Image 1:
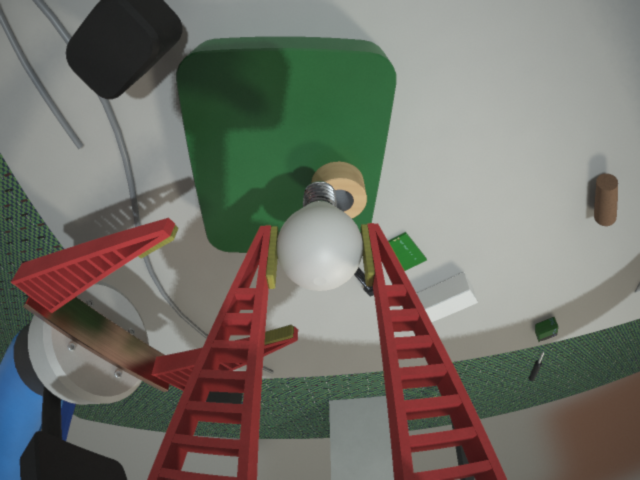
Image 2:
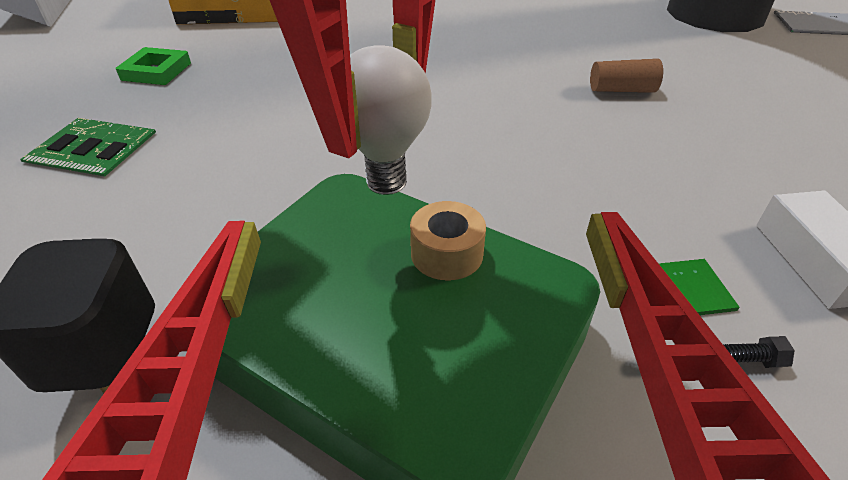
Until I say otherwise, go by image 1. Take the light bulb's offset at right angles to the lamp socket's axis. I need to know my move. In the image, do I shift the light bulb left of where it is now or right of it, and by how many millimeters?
Right of it, 7.5 mm

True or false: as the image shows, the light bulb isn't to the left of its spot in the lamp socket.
False

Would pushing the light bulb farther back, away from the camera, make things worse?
No
